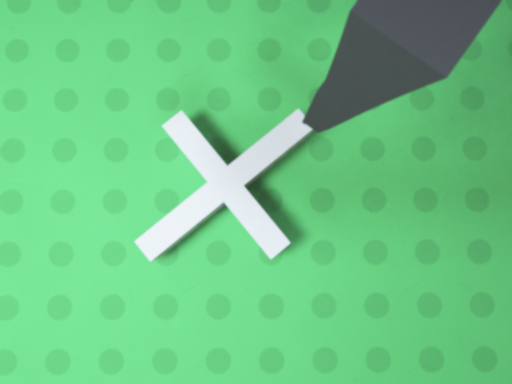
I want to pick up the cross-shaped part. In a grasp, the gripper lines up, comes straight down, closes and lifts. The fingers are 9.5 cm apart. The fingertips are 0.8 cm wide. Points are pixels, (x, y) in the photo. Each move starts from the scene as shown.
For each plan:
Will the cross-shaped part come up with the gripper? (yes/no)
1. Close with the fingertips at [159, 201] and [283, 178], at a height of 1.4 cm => yes
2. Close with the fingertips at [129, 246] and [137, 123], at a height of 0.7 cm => no
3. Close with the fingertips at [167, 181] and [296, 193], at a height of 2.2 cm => yes
